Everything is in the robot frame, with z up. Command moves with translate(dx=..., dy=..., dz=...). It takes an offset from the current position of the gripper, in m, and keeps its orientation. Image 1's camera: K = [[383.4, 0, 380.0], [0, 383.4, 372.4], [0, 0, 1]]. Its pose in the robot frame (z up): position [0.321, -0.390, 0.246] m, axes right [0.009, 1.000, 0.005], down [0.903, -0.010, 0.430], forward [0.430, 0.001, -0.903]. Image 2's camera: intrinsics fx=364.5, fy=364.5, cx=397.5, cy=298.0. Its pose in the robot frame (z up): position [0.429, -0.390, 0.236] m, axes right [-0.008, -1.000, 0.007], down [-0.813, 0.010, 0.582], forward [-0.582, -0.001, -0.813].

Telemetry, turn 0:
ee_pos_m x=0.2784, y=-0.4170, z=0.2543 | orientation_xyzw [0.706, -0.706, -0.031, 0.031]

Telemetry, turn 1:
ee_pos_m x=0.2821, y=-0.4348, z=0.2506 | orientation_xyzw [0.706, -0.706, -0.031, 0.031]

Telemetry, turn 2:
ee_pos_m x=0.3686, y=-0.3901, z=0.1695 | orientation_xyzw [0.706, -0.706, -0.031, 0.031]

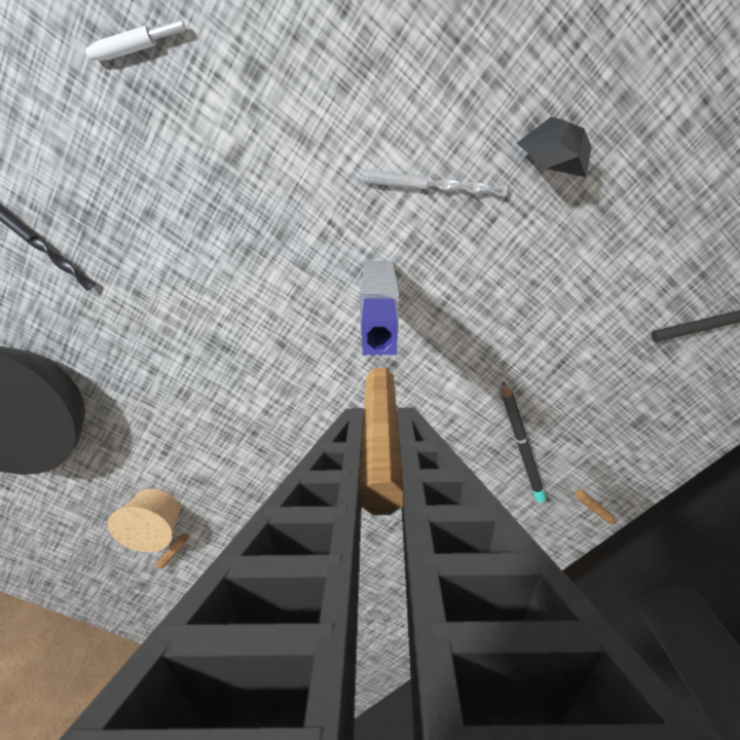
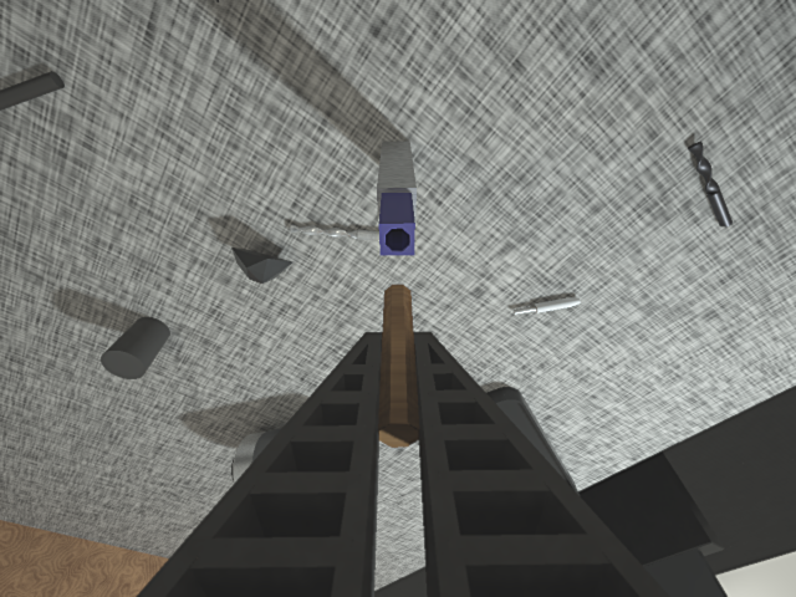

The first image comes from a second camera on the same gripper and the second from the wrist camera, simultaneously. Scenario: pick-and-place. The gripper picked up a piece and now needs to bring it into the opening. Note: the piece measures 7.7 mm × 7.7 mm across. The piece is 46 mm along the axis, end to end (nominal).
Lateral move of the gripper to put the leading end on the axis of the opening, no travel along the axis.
translate(dx=0.0004, dy=0.0000, dz=0.0000)
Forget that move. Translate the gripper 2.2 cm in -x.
translate(dx=-0.0220, dy=0.0000, dz=0.0000)
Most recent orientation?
[0.706, -0.706, -0.031, 0.031]
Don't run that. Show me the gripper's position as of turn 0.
x=0.2784, y=-0.4170, z=0.2543
